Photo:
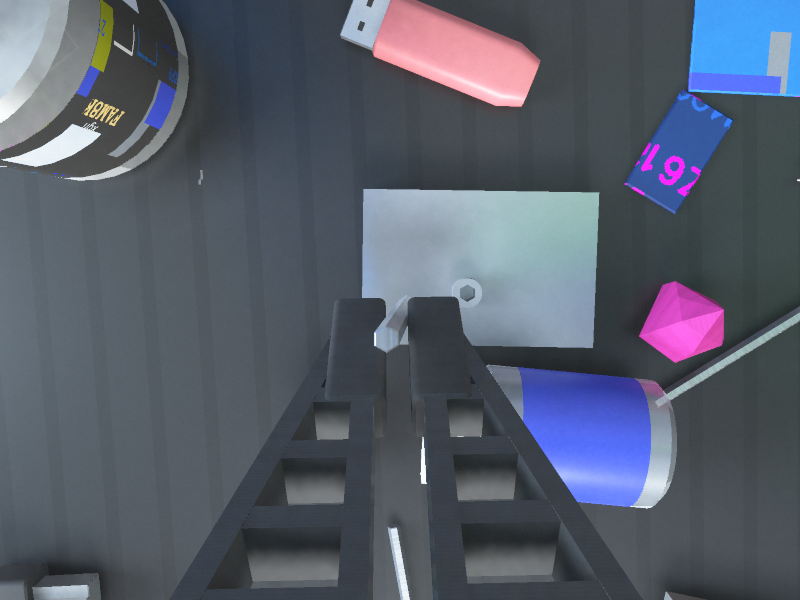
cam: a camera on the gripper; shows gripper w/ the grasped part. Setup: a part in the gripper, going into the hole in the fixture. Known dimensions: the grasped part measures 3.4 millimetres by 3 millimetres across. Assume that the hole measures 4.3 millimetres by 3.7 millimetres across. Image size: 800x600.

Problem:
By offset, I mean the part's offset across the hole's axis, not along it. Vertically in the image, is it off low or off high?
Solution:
High

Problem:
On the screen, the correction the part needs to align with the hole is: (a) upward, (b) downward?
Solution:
(b) downward

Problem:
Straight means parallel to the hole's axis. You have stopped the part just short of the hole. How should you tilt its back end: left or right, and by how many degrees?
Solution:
Right, 3°

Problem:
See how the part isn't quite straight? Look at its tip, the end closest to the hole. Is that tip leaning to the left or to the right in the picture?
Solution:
Right

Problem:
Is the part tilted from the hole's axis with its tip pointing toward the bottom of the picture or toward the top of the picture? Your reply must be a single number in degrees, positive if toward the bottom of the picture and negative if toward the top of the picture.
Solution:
1

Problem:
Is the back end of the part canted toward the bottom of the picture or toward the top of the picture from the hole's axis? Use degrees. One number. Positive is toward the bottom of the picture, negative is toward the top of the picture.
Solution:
-1
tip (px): [407, 304]
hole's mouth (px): [467, 293]

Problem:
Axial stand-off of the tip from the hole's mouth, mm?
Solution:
Can't tell exactly from nearly end-on: probably 33 to 51 mm. A look from the side would settle it.
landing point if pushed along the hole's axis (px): [407, 289]
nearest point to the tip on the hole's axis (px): [483, 308]
